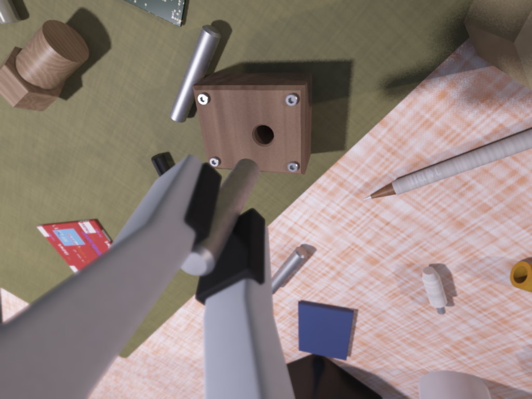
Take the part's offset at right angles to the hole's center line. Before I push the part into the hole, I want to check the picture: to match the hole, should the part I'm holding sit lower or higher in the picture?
lower
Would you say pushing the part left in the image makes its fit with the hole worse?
No
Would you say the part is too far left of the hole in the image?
No
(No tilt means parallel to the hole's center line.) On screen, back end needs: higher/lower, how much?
Lower, 6°
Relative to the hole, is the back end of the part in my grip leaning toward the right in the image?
Yes
